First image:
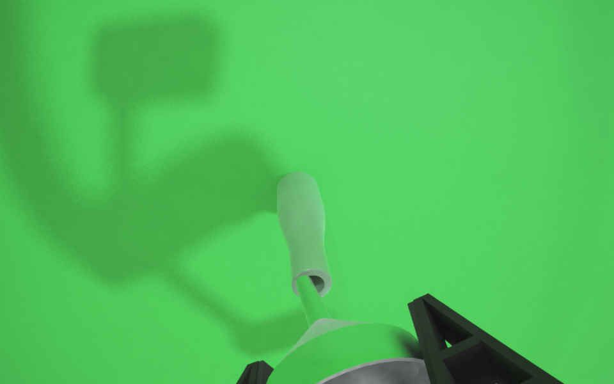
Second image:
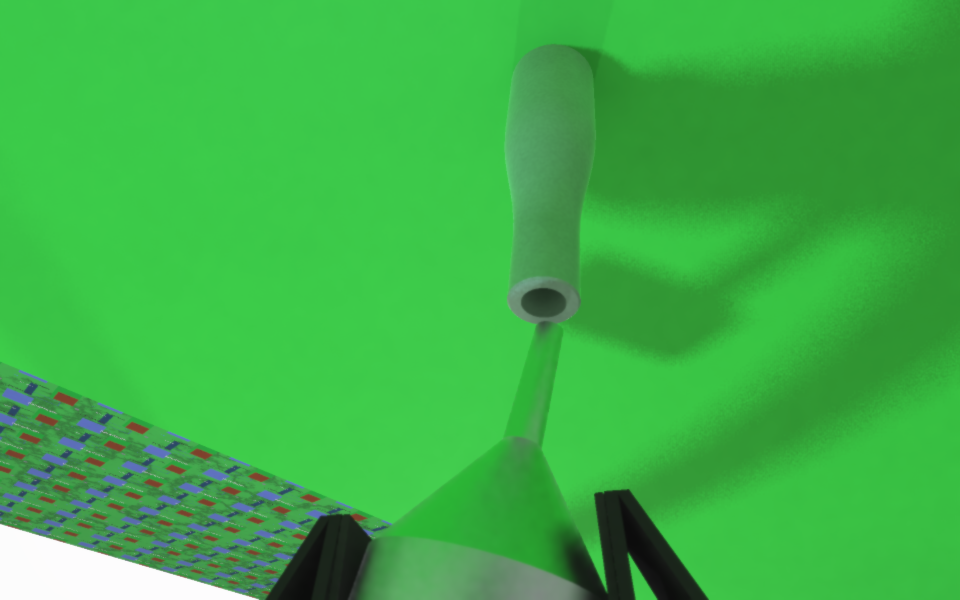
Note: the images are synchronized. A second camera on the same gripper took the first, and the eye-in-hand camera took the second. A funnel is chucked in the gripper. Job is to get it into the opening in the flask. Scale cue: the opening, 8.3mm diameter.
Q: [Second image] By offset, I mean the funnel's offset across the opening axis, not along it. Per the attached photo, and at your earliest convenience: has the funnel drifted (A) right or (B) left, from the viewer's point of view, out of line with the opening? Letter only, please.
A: A
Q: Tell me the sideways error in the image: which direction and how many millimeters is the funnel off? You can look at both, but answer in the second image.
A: Right, 1.2 mm
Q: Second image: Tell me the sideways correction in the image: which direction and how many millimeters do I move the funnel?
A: Left, 1.2 mm
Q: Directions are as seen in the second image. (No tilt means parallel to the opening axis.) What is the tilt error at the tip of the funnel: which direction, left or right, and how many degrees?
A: Right, 10°
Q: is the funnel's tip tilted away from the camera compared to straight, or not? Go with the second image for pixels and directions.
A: no
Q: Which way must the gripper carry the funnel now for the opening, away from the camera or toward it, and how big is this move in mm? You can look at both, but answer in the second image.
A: Toward the camera, 4.4 mm.
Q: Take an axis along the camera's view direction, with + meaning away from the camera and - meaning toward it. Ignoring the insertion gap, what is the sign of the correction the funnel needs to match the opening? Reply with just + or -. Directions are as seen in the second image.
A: -
